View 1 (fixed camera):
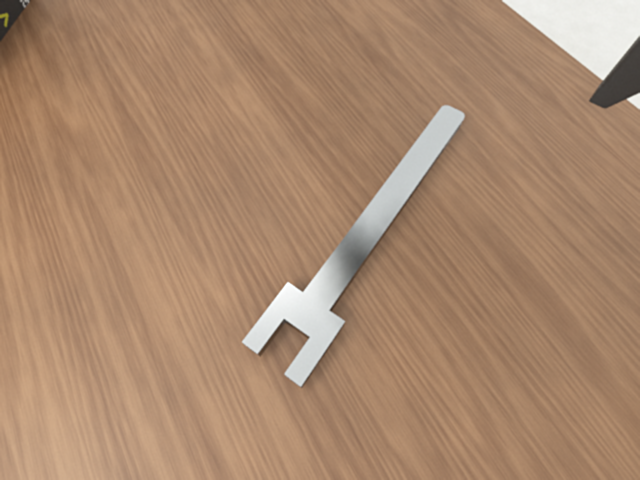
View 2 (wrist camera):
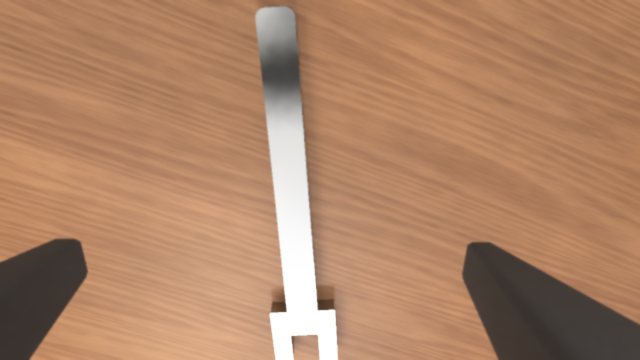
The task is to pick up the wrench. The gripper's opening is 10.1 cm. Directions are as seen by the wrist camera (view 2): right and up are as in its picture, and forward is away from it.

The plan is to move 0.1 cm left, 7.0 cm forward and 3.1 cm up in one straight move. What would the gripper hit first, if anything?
Nothing

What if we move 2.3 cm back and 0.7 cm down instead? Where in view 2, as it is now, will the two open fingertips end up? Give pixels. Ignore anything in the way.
[24, 309] and [500, 313]

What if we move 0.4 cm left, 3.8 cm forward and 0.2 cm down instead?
[131, 243] and [416, 245]

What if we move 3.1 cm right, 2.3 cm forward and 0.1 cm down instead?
[222, 246] and [538, 248]

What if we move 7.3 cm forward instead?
[177, 226] and [407, 228]
